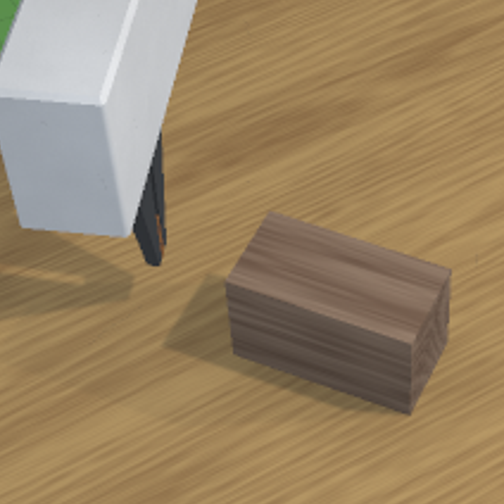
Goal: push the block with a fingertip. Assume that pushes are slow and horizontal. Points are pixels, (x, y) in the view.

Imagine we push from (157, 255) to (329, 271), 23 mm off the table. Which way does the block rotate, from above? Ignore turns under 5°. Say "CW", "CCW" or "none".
CW
